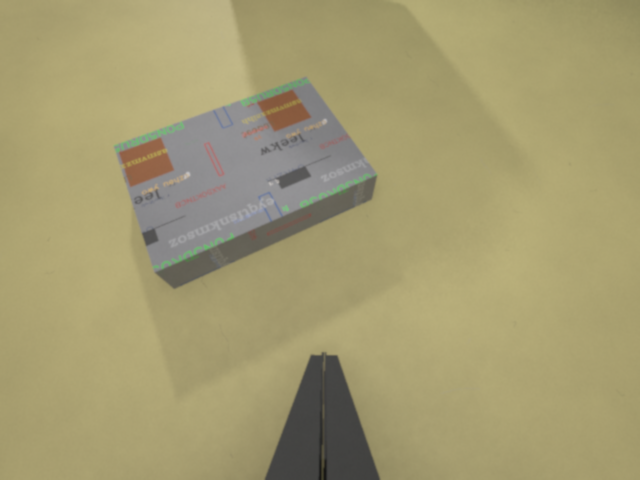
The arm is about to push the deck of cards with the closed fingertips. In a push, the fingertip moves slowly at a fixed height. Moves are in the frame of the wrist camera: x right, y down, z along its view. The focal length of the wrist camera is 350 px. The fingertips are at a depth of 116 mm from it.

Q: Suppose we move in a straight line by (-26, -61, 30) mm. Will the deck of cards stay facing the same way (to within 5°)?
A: Yes
